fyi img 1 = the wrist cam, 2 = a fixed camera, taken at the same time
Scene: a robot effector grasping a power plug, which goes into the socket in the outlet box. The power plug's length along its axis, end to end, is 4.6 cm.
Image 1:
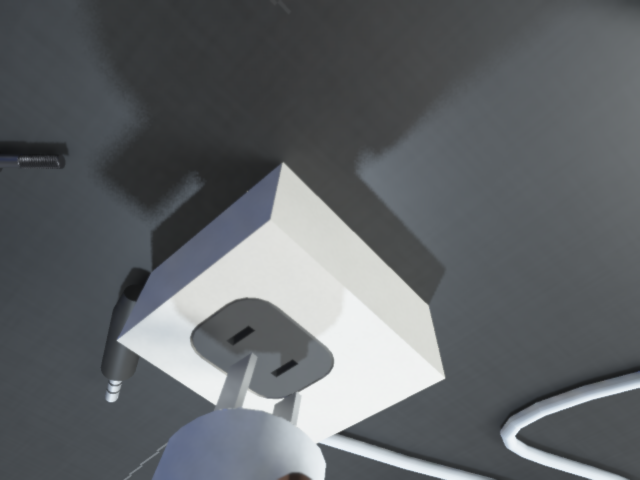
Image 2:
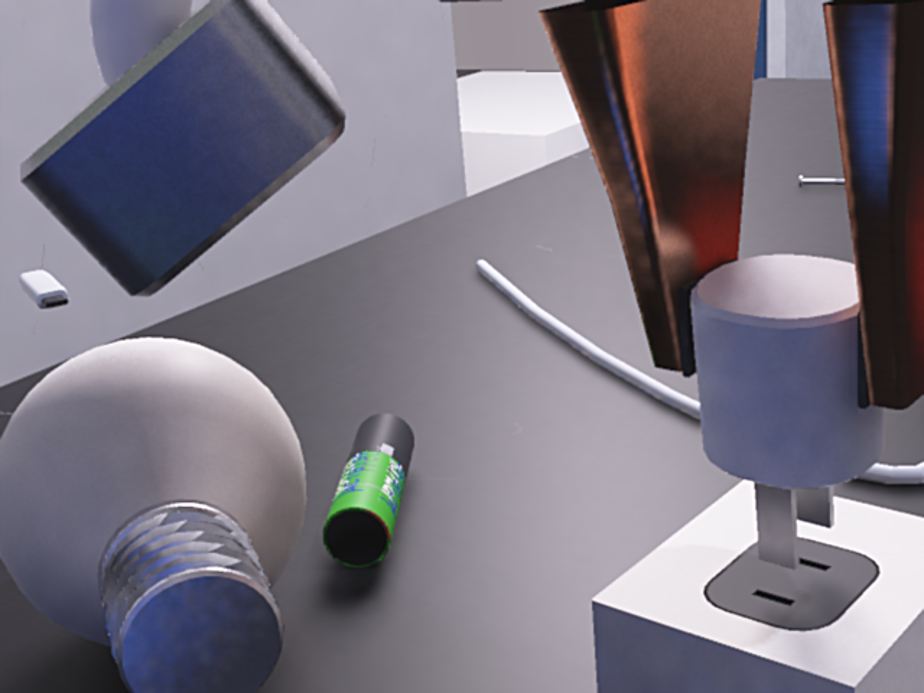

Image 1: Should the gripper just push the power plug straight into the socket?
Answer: No. Swing the power plug's tail end 5 degrees to the right and 4 degrees away from the viewer, pivoting on its leading end. Move the power plug 1.6 mm to the left and 1.2 mm toward the viewer. Then slide it straight in.
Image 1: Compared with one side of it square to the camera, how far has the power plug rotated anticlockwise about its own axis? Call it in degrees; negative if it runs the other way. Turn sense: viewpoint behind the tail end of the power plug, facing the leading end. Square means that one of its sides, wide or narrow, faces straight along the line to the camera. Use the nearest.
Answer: -35
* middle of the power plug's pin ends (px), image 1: (266, 379)
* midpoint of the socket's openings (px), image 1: (263, 352)
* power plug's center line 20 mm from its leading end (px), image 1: (242, 471)
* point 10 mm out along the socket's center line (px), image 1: (256, 392)
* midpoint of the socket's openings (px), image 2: (792, 580)
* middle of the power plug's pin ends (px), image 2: (797, 543)
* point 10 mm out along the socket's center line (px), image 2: (791, 525)
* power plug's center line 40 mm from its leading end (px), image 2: (785, 319)
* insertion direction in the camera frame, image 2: [0.09, 0.94, 0.34]
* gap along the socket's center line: 5.8 mm
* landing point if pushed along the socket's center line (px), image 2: (797, 574)
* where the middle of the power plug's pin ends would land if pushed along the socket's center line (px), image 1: (270, 357)
